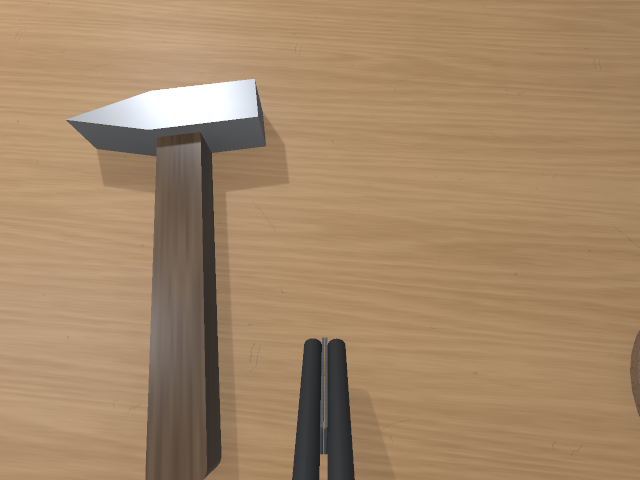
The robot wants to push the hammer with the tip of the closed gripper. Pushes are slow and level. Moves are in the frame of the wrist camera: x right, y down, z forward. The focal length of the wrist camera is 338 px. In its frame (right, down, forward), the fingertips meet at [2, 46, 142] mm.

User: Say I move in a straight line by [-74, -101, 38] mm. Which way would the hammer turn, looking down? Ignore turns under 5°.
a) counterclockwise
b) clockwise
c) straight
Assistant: b
